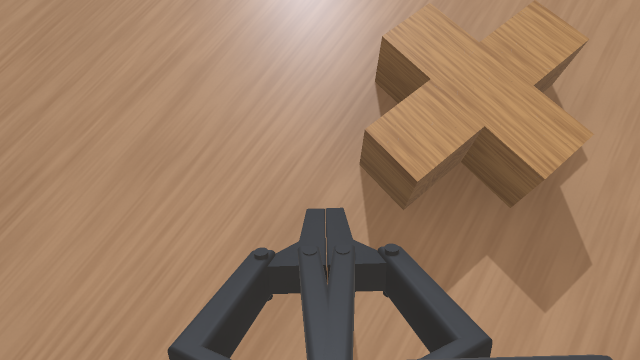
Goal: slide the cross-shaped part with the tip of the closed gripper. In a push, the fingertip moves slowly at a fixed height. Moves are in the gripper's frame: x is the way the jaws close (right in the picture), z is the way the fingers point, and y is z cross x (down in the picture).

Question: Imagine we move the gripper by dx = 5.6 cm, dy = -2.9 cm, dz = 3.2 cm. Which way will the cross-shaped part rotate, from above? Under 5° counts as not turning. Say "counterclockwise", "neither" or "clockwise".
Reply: neither

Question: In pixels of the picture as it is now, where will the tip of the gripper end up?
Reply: (454, 117)

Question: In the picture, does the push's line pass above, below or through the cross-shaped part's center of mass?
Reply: Through it
